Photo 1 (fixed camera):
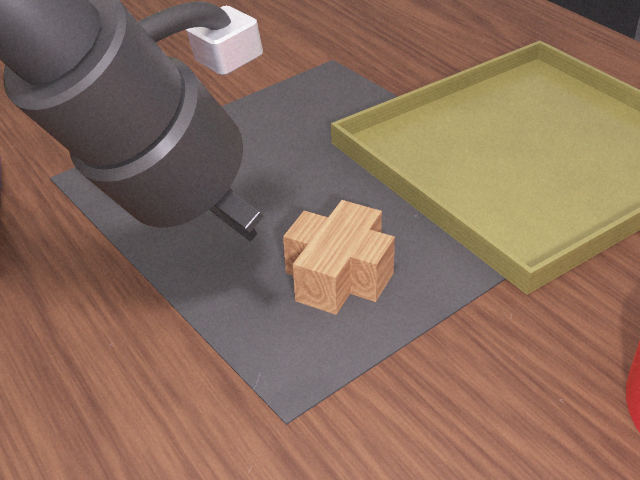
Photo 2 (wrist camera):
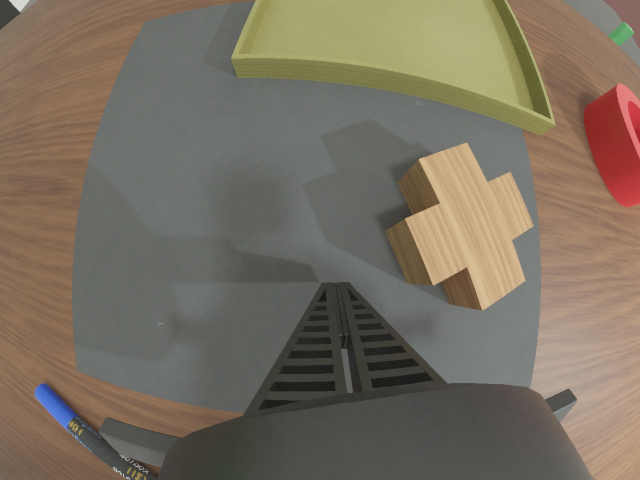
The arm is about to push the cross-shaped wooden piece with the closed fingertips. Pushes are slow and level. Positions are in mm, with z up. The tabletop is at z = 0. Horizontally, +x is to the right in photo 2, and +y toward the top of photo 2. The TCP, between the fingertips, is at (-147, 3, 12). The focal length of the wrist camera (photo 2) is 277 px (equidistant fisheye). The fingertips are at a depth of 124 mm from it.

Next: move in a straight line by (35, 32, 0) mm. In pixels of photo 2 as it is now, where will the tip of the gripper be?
(406, 220)

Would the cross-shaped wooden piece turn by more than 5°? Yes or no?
Yes
